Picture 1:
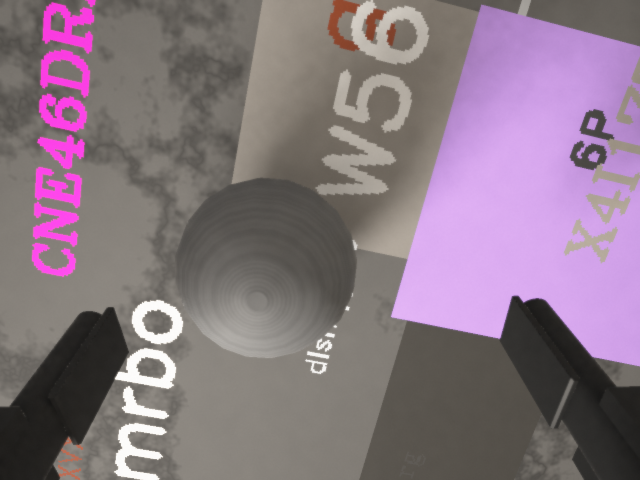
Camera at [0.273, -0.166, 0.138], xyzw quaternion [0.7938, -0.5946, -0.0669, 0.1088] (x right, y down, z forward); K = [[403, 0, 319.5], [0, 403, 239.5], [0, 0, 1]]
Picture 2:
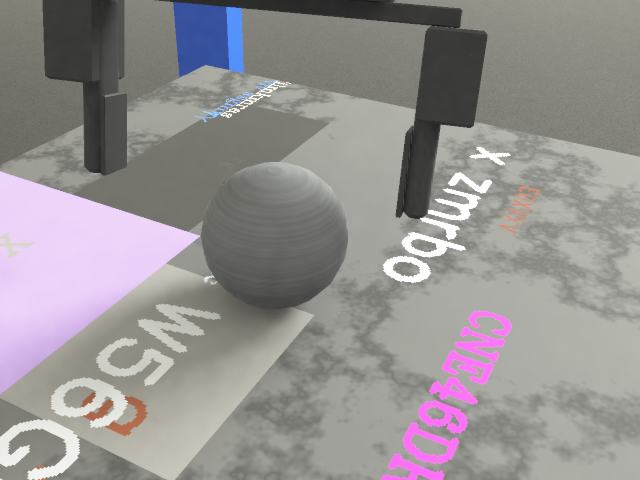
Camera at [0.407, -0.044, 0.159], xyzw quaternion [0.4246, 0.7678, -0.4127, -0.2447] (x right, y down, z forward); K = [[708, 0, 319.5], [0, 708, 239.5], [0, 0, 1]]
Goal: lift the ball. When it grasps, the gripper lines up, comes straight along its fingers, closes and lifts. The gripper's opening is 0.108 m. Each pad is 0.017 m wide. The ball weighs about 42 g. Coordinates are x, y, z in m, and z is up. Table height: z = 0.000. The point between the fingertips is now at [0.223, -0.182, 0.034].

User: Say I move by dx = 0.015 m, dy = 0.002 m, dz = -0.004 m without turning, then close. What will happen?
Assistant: It's held firmly, and lifts cleanly.

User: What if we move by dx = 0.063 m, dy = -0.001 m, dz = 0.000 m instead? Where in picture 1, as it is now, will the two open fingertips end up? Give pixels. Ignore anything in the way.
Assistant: [170, 105] and [608, 96]

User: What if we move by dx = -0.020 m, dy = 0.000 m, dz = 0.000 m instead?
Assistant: [111, 389] and [478, 377]

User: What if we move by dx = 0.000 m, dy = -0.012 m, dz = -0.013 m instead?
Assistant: [178, 320] and [520, 310]

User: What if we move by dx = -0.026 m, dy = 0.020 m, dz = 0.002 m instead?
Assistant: [34, 393] and [410, 381]

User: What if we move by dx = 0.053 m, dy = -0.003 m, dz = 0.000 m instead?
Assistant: [171, 148] and [597, 139]

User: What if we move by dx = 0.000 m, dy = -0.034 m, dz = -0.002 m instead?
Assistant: [243, 355] and [607, 343]
